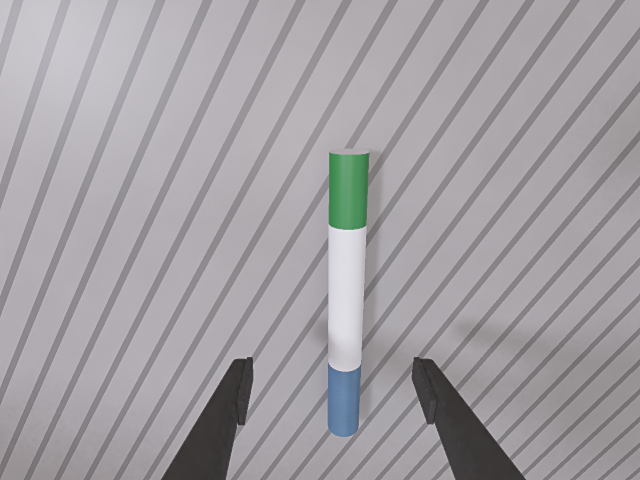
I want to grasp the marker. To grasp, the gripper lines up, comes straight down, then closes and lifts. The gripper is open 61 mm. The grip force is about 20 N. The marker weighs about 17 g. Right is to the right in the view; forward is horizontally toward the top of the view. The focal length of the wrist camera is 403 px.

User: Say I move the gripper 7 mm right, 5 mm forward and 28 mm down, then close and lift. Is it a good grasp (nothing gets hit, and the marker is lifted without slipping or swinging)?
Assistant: No
